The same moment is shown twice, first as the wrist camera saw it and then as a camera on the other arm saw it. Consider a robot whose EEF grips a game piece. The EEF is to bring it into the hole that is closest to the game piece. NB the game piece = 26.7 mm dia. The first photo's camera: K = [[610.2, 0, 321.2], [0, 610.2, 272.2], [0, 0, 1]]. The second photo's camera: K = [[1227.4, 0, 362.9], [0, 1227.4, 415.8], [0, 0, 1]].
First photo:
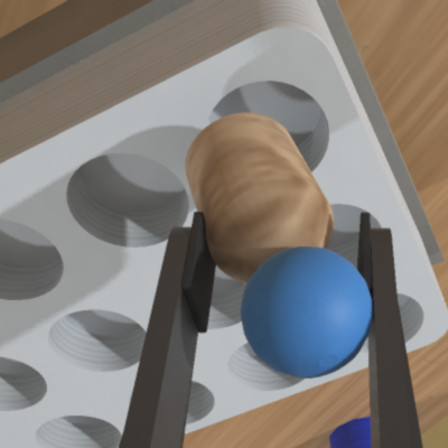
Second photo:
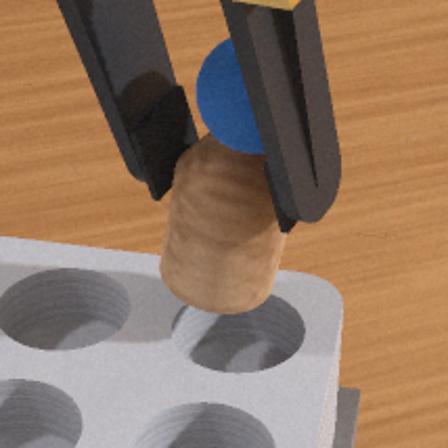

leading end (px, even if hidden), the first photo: [241, 162]
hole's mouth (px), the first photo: [268, 138]
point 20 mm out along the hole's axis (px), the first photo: [273, 184]
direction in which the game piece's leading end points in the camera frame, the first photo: [-0.33, -0.66, 0.68]
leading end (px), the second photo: [216, 274]
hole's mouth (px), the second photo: [238, 329]
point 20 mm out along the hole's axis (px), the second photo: [238, 260]
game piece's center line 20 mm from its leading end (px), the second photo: [230, 209]
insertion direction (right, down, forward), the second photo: [-0.06, 0.73, 0.68]
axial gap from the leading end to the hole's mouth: 12.2 mm
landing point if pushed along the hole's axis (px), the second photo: [217, 315]
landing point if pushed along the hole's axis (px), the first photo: [239, 135]
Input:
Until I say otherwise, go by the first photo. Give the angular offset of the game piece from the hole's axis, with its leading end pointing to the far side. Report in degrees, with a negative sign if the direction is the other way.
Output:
0
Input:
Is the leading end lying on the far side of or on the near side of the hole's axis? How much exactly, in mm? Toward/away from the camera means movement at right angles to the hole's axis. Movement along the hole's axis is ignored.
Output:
1.5 mm to the near side
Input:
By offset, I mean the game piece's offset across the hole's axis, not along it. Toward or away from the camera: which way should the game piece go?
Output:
Away from the camera
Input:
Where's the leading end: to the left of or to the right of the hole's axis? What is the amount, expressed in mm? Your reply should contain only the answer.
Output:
7.1 mm left
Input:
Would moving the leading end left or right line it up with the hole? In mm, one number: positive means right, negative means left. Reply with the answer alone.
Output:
7.1
